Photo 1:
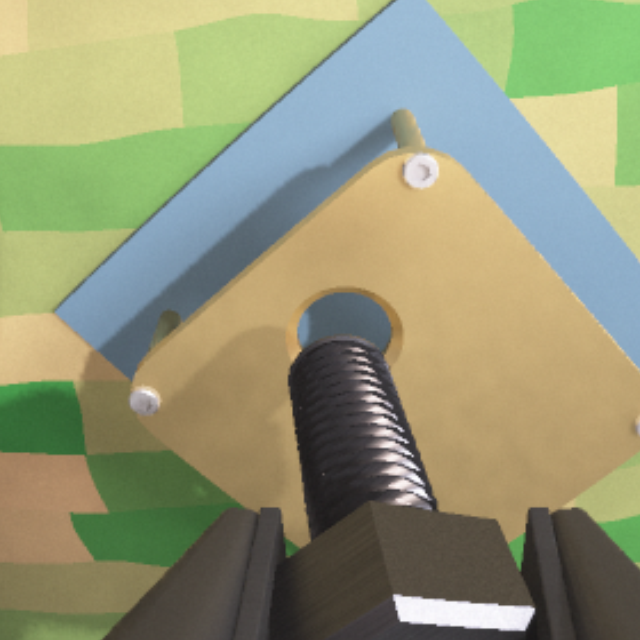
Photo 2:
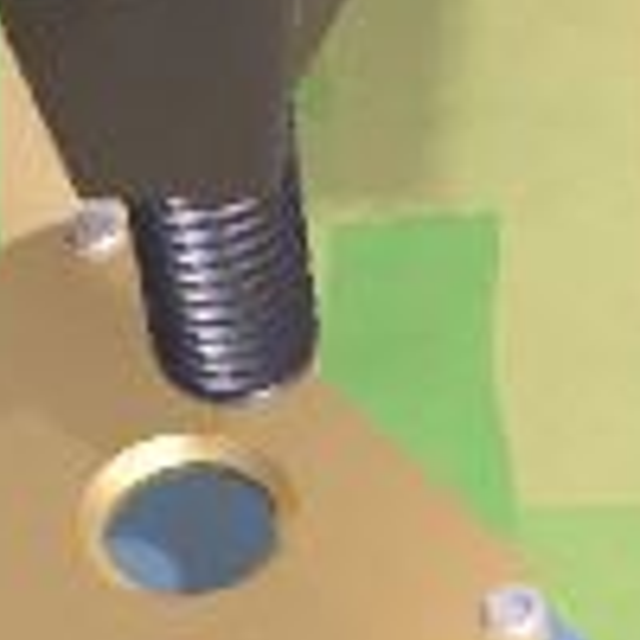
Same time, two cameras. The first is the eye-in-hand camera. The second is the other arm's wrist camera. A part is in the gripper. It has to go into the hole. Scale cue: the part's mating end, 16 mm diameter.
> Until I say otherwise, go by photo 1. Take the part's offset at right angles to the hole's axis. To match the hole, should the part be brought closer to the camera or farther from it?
Farther
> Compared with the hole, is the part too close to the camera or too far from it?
Too close
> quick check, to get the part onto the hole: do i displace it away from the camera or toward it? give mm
away from the camera, 7 mm
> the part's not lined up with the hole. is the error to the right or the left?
to the left
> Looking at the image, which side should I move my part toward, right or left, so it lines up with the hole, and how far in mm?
Right, 1 mm
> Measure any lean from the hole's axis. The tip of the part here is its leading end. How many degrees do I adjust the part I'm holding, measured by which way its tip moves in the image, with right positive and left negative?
6°
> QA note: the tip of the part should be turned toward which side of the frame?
Right
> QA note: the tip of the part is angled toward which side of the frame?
Left
